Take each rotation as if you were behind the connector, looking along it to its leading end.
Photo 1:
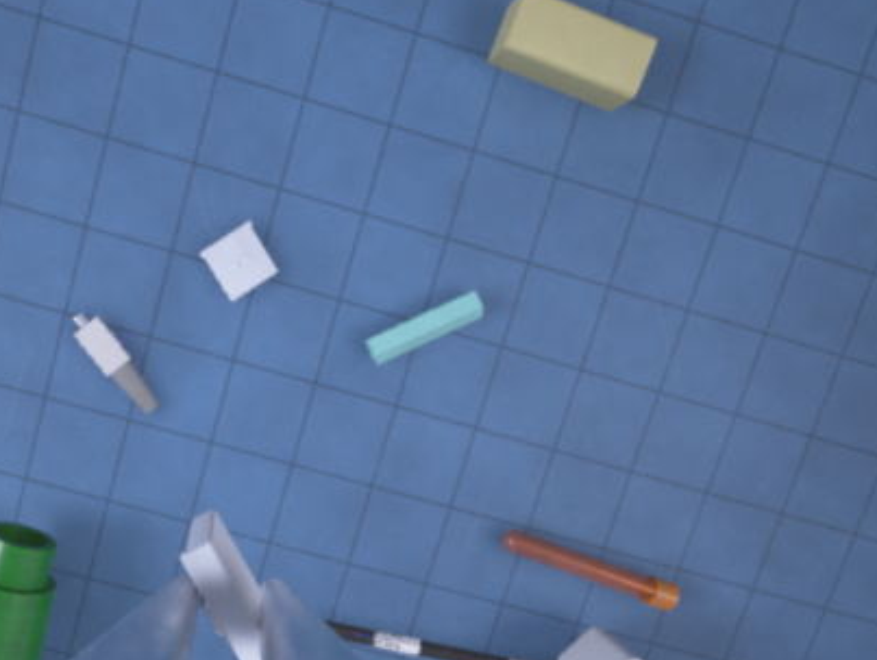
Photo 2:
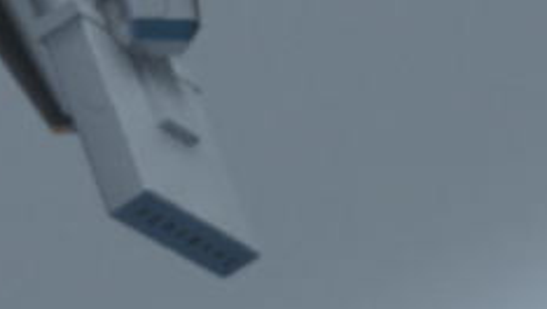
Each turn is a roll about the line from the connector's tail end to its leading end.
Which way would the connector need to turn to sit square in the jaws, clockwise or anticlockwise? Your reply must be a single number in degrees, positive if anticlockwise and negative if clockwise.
-31
